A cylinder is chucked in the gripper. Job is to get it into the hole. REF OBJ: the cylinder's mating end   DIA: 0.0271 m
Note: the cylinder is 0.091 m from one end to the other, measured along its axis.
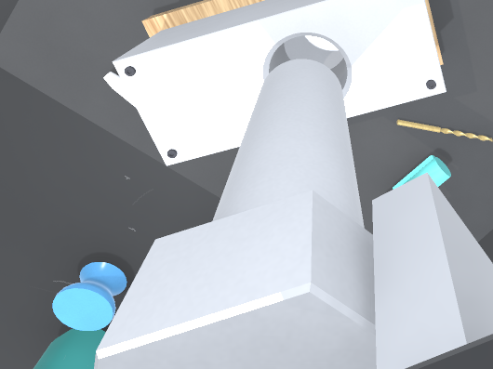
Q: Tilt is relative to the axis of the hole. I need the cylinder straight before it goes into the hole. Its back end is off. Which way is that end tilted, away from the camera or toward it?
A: Toward the camera.
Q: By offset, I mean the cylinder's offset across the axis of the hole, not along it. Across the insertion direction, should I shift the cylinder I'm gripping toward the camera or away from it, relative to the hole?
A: I should shift it away from the camera.
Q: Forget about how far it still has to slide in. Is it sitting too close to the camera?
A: Yes
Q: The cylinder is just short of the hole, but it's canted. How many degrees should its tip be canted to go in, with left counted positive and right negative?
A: -3°
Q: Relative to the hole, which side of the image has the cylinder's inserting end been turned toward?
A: Left
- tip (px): (302, 97)
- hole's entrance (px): (307, 74)
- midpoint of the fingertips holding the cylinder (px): (297, 285)
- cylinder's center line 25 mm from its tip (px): (298, 135)
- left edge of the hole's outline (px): (268, 65)
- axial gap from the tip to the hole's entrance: 27.2 mm
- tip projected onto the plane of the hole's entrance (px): (309, 66)
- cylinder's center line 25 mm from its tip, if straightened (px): (291, 140)
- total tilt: 6°
